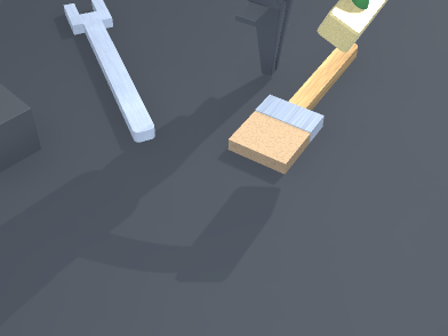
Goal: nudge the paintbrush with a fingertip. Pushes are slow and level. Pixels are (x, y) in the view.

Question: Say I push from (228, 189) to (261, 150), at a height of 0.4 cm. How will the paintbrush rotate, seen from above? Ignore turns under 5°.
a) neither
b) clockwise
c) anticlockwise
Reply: a
